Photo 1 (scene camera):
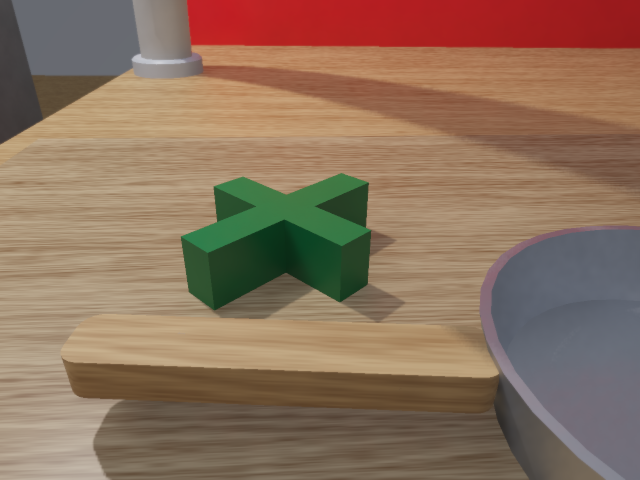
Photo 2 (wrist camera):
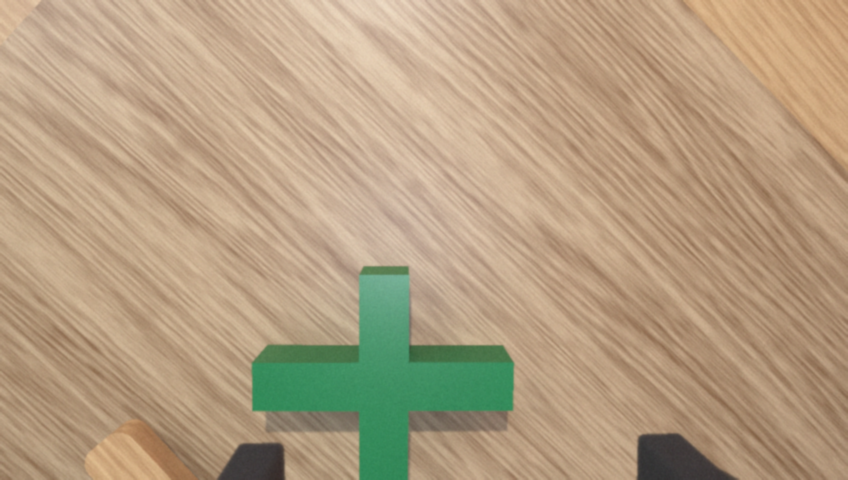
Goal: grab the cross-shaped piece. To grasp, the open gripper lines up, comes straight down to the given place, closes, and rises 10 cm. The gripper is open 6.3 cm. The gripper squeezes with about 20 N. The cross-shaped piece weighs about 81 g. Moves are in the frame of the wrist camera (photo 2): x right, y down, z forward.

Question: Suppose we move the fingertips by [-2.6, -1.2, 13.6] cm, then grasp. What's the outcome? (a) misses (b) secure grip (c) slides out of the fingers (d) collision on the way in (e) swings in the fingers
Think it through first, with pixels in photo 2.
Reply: Open fingertips: [295, 316] and [456, 313]
Their height above the table: 2.1 cm
Way in: clear.
The fingers overlap it by 0.7 cm from their tips.
Width at the pads: 1.8 cm
Once gripped, the pads press on it head-on.
Weight: about 81 g
Center of mass: [384, 376], 2.7 cm horizontally from the middle of where it's gripped
The pads can hold that.
Answer: b

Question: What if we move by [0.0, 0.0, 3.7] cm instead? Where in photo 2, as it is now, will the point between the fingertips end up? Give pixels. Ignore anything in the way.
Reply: [452, 413]

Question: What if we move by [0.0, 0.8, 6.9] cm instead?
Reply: [447, 409]

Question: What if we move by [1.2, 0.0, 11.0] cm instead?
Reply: [476, 356]

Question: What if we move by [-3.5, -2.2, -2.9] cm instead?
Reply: [214, 382]

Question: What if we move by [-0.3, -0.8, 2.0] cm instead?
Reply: [441, 397]
